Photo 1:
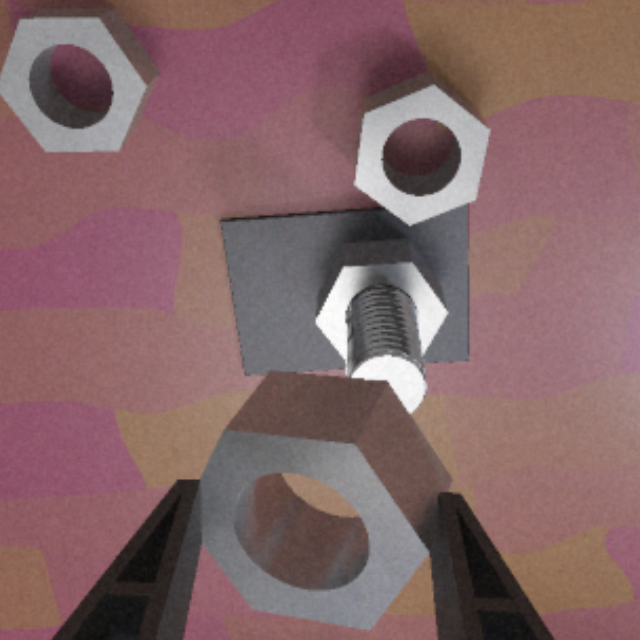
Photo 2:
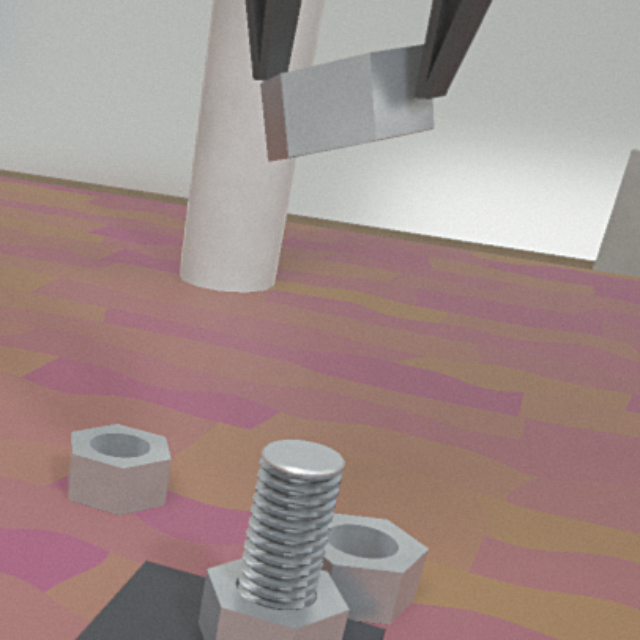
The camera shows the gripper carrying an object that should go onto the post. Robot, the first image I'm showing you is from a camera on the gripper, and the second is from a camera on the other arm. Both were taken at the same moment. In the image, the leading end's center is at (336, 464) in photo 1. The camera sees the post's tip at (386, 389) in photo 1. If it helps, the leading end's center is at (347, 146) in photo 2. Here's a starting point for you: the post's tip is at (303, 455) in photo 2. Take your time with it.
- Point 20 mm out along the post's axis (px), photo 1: (390, 429)
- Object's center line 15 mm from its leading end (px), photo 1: (310, 513)
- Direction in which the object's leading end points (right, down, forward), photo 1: [0.29, -0.43, 0.85]
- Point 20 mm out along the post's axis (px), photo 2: (317, 387)
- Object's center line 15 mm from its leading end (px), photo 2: (343, 86)
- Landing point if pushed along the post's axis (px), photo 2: (296, 411)
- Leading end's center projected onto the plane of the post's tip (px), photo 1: (340, 288)
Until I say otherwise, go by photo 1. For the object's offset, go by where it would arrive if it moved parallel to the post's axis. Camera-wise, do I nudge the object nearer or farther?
farther
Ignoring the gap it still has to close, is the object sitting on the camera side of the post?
Yes
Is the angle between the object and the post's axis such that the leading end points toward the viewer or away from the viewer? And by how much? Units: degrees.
2° away
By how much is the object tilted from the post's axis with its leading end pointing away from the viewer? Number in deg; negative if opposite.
2
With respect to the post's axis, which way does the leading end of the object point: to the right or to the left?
Right
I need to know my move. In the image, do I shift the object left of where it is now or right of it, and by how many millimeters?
Right of it, 12 mm
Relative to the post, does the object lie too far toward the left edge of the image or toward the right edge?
It lies too far toward the left edge.
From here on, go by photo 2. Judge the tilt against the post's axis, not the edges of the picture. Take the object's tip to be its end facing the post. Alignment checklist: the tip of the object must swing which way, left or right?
left
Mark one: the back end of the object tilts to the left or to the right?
left
